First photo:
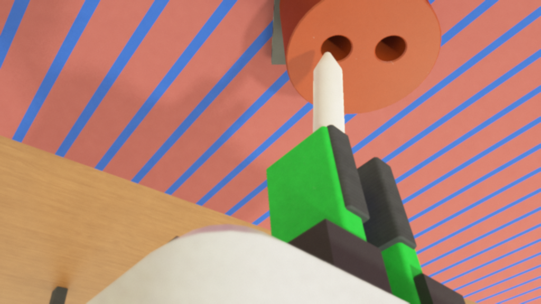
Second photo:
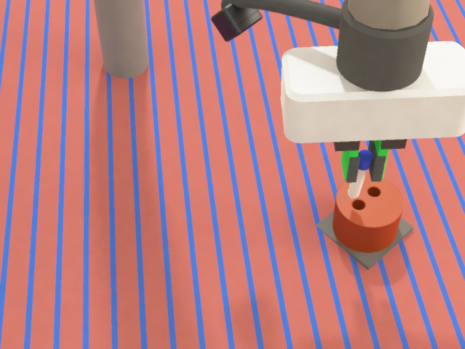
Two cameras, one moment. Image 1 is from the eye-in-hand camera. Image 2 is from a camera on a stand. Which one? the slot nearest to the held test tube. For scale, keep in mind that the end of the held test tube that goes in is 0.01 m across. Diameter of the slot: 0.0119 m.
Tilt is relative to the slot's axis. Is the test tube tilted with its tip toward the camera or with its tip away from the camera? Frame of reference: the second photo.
It's tilted 10° with its tip away from the camera.
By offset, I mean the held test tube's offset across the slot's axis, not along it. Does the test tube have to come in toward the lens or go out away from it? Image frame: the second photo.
out
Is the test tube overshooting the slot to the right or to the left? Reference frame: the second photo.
left
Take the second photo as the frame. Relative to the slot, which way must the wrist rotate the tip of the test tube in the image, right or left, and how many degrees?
Right, 4 degrees
